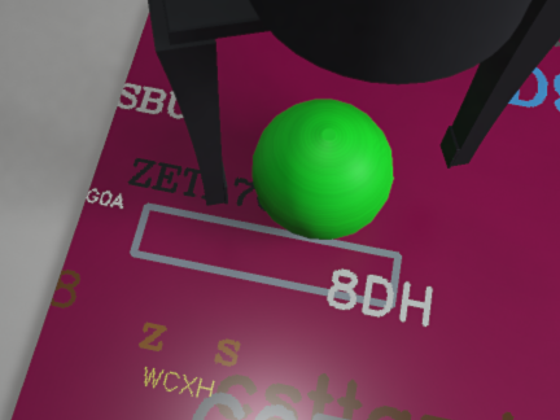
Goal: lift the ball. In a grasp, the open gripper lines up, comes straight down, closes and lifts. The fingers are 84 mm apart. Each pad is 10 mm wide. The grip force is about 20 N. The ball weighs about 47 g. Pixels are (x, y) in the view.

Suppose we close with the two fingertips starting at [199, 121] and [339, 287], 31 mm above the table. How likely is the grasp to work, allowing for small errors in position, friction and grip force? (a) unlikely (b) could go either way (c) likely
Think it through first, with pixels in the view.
Way in: clear.
The fingers overlap it by 12 mm from their tips.
They only catch its edge, so the first finger pushes it aside.
Answer: a
